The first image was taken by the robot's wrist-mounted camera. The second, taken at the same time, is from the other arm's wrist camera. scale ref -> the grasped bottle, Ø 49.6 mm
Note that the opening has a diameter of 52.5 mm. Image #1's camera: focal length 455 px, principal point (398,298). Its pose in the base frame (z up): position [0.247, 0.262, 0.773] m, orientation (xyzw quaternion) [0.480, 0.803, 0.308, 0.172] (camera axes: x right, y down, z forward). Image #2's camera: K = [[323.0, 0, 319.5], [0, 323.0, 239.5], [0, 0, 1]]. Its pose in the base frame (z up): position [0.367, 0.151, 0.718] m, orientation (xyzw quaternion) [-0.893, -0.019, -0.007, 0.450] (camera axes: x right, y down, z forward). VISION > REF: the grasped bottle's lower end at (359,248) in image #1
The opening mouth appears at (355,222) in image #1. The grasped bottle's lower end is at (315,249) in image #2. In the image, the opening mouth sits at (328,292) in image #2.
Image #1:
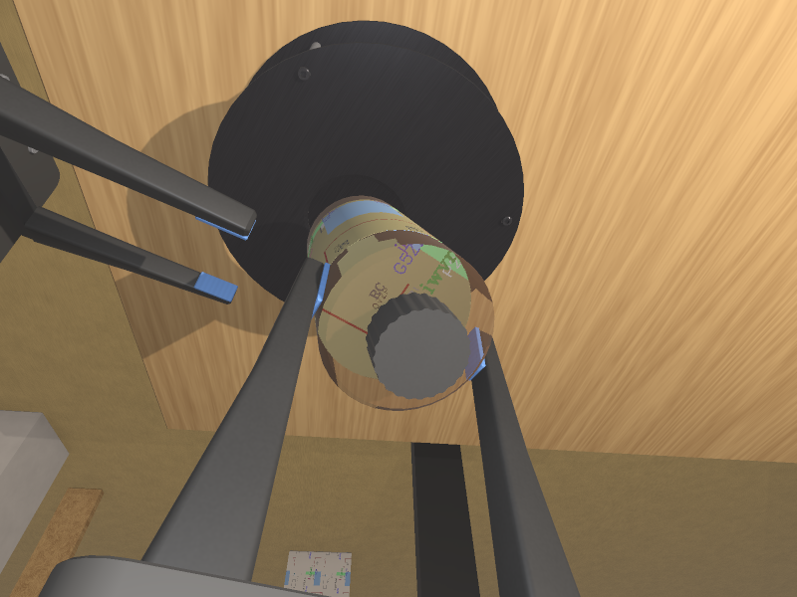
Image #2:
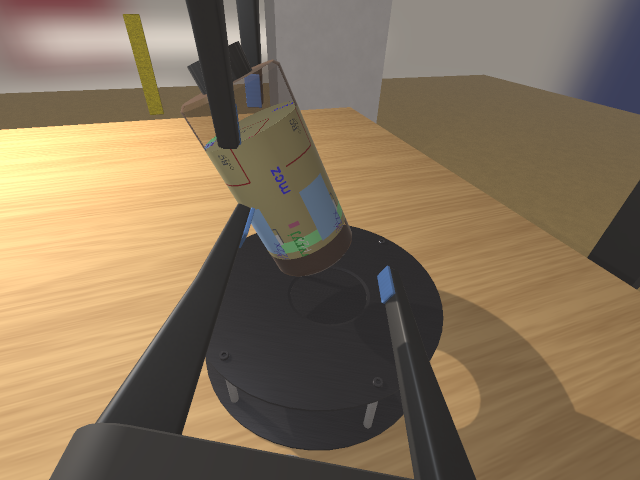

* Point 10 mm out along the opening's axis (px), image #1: (354,232)
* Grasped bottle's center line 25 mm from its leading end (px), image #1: (367,261)
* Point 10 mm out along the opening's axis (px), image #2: (329,282)
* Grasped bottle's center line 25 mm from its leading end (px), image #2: (298,217)
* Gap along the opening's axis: 37.9 mm
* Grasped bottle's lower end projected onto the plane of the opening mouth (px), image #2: (314,292)
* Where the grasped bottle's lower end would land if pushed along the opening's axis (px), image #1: (363,207)

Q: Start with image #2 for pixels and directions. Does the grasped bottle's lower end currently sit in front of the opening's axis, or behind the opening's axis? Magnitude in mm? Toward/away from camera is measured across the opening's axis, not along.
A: In front, 0.4 mm

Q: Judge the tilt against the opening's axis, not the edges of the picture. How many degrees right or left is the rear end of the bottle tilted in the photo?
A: 23.9° left.

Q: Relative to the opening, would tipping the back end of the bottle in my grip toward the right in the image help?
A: Yes

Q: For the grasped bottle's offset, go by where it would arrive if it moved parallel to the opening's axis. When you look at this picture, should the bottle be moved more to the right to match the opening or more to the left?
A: right
